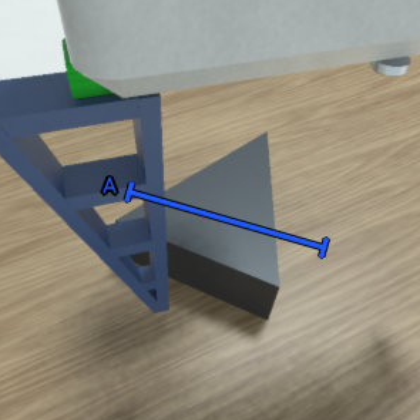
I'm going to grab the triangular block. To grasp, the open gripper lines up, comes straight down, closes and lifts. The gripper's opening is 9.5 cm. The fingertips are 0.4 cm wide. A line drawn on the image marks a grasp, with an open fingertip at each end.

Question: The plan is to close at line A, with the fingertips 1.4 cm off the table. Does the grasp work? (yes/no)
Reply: yes
